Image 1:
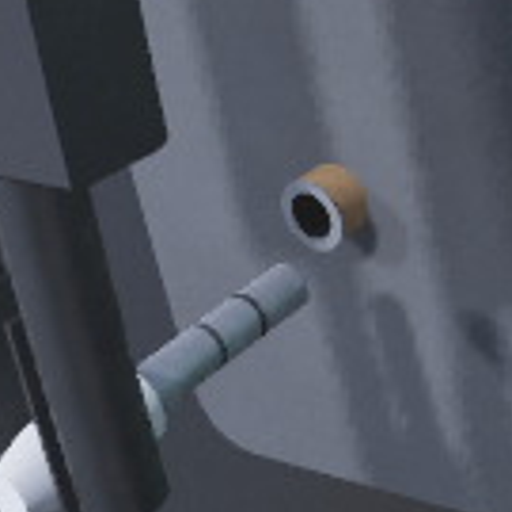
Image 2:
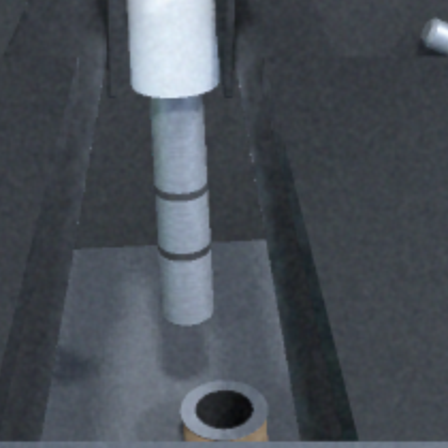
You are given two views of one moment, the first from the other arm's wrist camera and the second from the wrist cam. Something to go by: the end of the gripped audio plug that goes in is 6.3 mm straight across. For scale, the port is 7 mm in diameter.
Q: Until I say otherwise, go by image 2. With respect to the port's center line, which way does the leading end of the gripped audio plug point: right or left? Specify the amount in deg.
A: 0°

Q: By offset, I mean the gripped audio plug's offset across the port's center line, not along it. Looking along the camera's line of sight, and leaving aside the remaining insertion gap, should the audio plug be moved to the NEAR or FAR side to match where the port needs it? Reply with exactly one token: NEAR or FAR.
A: NEAR

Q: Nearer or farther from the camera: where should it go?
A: nearer

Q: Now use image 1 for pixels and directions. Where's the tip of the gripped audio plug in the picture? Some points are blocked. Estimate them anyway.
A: (294, 281)

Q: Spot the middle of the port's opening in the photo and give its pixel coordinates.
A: (311, 215)

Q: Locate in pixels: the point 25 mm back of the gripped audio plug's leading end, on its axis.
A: (162, 380)

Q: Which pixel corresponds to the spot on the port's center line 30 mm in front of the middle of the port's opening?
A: (155, 326)

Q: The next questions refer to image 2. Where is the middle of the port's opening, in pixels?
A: (224, 409)

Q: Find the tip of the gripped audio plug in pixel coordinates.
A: (188, 317)

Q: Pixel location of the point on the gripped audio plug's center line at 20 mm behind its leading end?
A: (179, 161)

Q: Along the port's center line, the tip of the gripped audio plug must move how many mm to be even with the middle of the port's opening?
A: 9.2 mm

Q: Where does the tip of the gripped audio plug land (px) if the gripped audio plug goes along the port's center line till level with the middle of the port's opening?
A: (192, 386)

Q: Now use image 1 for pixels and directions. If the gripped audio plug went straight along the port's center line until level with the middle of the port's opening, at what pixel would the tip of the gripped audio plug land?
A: (339, 249)

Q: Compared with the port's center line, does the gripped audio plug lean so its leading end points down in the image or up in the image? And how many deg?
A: 0°
